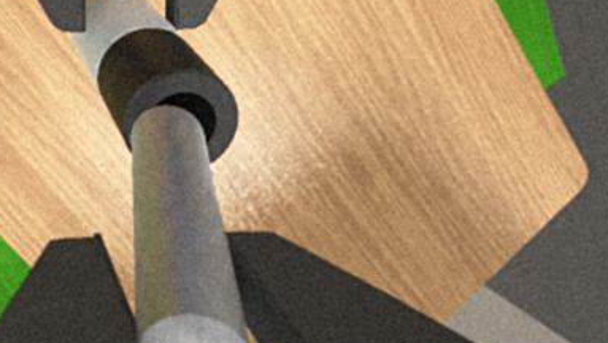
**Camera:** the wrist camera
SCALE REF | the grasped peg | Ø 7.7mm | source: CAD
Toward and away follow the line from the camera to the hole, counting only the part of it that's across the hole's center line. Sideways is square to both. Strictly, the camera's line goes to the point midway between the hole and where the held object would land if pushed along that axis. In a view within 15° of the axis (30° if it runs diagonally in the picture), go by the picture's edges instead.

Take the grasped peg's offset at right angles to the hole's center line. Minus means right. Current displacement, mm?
2 mm
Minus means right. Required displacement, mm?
-2 mm
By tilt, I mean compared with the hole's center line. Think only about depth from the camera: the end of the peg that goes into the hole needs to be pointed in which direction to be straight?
Toward the camera
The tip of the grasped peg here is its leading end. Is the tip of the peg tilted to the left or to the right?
The tip is tilted to the right.
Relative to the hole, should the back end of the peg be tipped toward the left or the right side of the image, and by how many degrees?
Toward the right side, 11.7 degrees
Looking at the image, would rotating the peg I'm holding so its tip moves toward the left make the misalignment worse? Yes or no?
No
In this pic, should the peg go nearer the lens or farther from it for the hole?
Farther
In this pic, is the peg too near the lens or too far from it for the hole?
Too near
